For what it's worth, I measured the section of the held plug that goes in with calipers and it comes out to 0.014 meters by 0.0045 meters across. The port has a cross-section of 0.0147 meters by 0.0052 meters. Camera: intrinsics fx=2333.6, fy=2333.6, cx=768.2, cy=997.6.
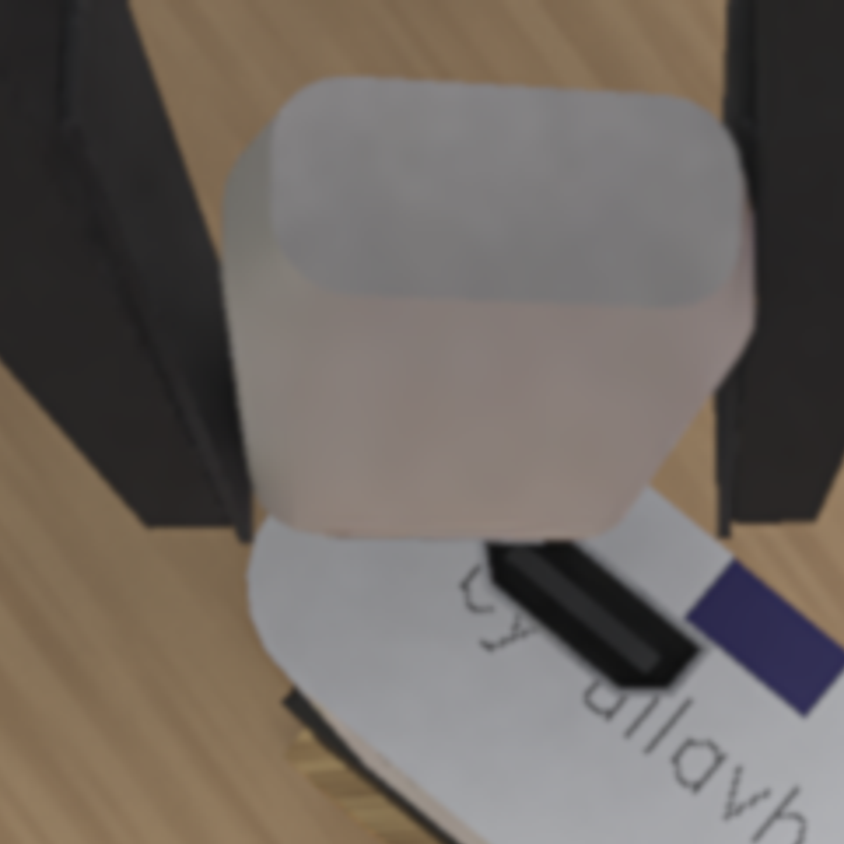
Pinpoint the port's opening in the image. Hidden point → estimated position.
(582, 604)
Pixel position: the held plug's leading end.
(434, 492)
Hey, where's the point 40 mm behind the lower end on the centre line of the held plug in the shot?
(501, 228)
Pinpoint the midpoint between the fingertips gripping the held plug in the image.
(486, 452)
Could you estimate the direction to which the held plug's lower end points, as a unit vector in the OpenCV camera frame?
[-0.19, -0.02, 0.98]
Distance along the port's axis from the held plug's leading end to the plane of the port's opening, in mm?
Unclear from nearly end-on: about 20 to 36 mm. A side view would settle it.
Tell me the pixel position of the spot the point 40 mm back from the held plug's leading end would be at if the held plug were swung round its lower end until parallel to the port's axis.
(299, 133)
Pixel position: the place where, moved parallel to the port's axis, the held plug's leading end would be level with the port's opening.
(489, 636)
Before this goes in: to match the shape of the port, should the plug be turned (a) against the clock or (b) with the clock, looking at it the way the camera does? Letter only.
b
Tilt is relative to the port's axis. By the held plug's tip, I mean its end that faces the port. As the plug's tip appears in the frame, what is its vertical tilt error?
Tip tilted up
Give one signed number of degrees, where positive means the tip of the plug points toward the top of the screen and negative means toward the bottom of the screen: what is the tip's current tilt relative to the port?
4
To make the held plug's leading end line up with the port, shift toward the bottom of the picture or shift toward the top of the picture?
up
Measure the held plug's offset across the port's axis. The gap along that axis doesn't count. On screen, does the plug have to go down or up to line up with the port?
Up
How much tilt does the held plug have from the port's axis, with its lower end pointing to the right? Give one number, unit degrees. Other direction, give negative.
-8
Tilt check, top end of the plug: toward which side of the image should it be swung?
Left
